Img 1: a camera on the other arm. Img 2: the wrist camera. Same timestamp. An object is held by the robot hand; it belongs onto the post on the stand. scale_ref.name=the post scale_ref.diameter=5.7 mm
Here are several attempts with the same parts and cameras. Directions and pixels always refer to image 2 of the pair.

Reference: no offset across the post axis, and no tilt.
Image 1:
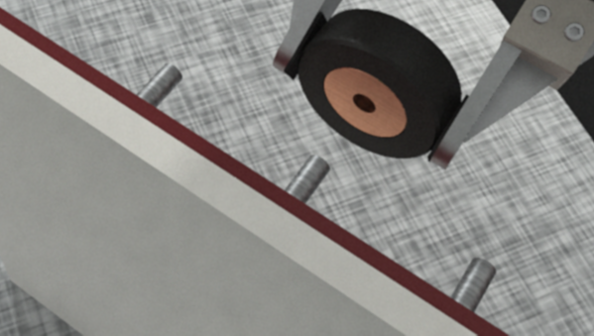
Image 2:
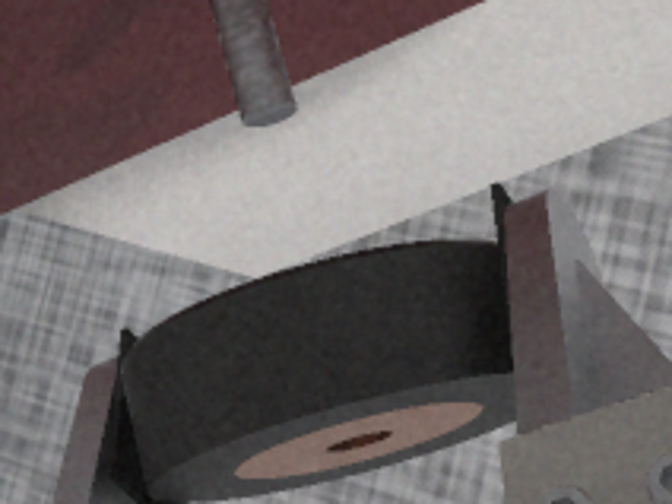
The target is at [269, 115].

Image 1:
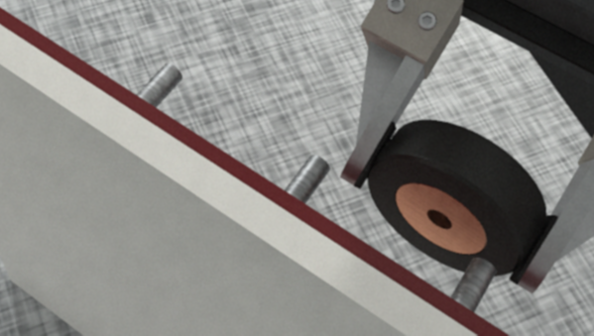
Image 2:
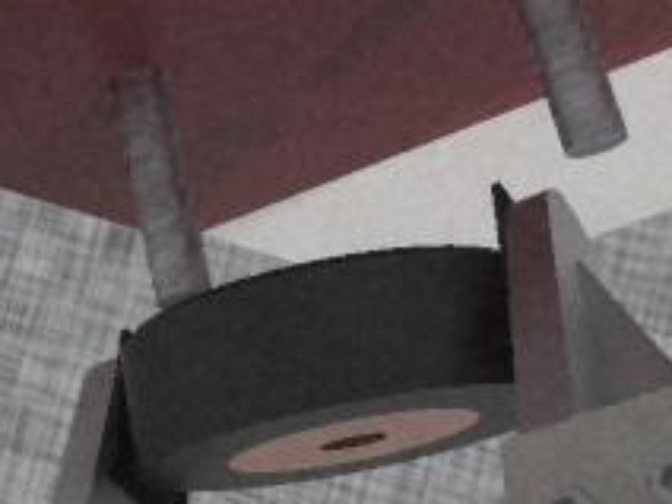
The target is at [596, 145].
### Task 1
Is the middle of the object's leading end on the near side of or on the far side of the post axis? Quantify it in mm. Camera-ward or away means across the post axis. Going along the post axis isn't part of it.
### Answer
far side, 10.8 mm

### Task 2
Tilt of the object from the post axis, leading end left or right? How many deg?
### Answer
right, 3°

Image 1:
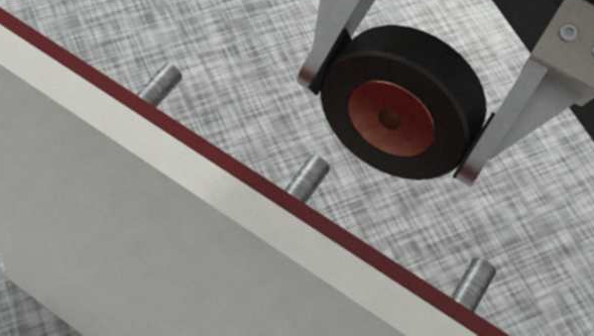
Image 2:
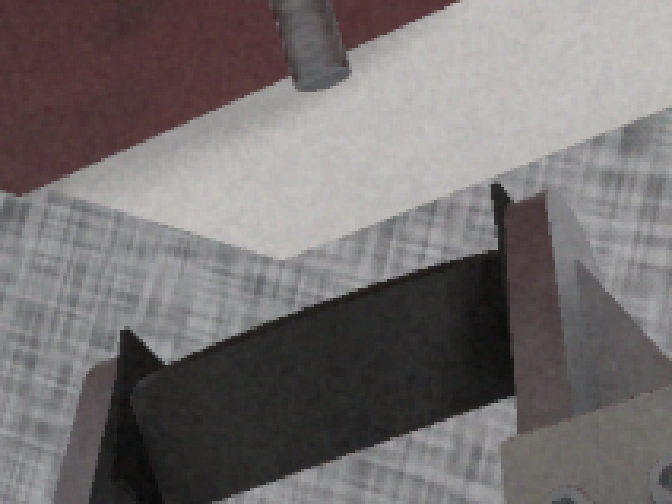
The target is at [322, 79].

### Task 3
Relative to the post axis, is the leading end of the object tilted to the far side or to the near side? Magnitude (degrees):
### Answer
near side, 9°

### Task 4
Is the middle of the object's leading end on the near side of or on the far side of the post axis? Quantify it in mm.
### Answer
far side, 4.5 mm

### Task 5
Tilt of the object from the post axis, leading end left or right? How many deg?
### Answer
left, 4°

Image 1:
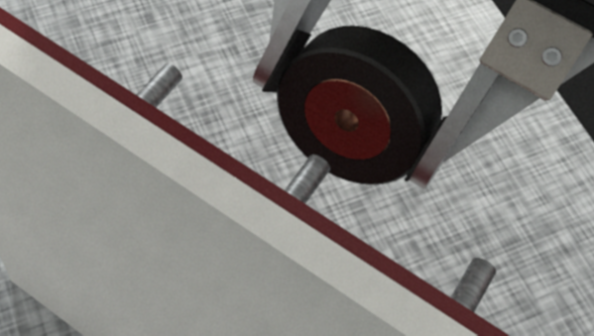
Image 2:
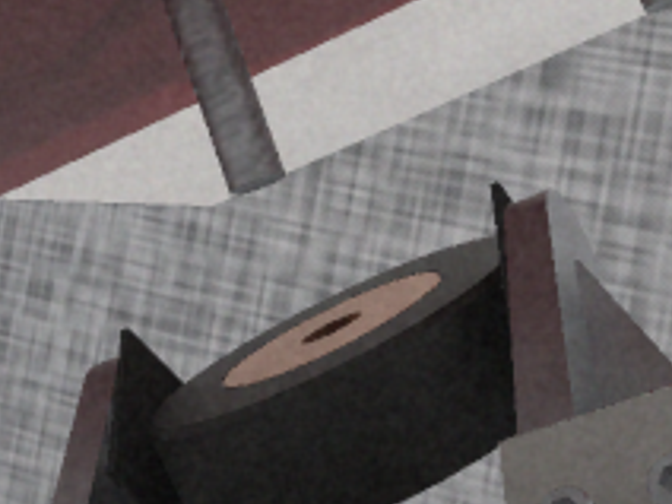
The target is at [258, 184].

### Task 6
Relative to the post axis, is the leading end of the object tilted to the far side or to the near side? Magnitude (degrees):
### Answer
near side, 14°

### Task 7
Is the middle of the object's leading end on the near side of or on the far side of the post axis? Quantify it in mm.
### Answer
far side, 1.3 mm

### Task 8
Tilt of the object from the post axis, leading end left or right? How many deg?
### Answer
left, 7°

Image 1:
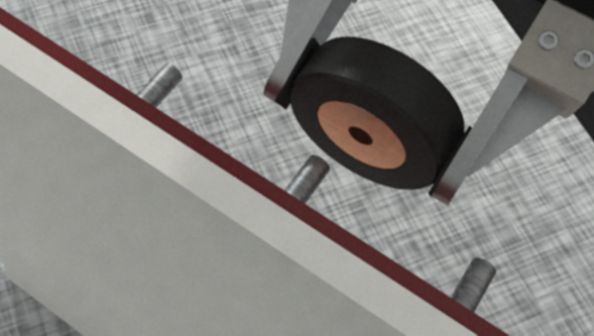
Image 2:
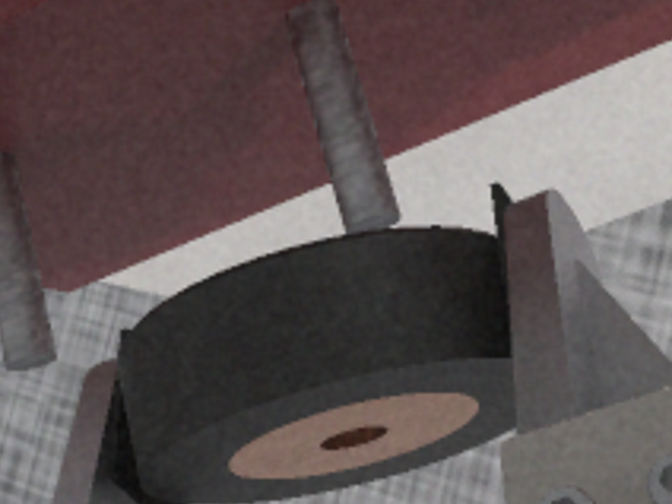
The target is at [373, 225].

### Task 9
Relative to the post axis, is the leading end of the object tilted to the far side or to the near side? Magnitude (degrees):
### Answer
far side, 4°

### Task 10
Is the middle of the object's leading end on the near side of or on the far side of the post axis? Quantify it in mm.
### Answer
near side, 4.4 mm

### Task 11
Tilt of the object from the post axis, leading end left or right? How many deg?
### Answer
right, 1°
